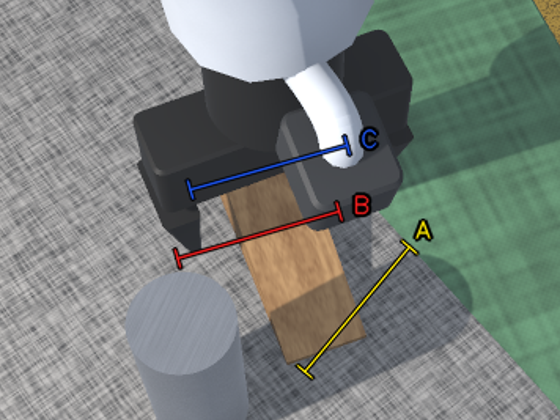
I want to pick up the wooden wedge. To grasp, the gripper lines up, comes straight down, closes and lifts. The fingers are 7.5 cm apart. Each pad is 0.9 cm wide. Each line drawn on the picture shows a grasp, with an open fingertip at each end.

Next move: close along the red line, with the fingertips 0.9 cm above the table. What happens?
It's held firmly, and lifts cleanly.
